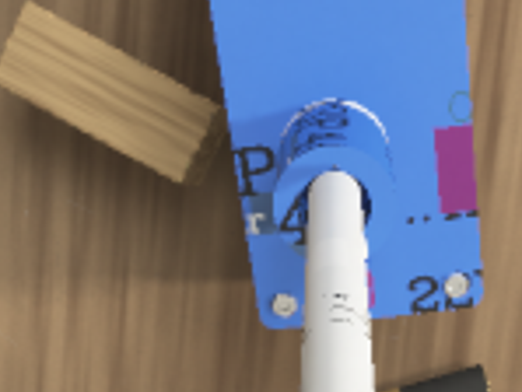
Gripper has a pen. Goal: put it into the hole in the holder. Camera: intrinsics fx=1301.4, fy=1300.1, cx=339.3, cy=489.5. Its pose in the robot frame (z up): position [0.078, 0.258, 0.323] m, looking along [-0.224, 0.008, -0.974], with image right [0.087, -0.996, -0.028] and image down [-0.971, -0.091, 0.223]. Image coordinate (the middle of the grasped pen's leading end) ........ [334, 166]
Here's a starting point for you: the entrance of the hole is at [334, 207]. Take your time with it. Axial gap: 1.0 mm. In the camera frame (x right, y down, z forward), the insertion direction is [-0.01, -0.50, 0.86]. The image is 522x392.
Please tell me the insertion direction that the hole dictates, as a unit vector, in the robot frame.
[0.29, 0.06, -0.95]
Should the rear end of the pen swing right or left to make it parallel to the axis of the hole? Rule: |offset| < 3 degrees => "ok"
ok
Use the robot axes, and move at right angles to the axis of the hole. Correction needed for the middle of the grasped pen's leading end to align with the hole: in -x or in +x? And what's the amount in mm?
-x, 7 mm
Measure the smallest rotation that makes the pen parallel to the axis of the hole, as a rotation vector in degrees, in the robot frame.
[0, 0, 0]
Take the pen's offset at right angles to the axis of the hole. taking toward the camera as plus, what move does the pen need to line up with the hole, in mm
-7 mm
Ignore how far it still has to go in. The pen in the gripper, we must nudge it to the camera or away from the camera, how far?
Away from the camera, 7 mm.
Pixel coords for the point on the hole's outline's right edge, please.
[371, 206]
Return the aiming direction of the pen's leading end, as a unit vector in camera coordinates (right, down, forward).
[-0.01, -0.50, 0.86]
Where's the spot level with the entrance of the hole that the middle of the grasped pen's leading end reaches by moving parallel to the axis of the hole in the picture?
[334, 165]
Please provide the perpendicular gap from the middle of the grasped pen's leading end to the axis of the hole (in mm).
7 mm
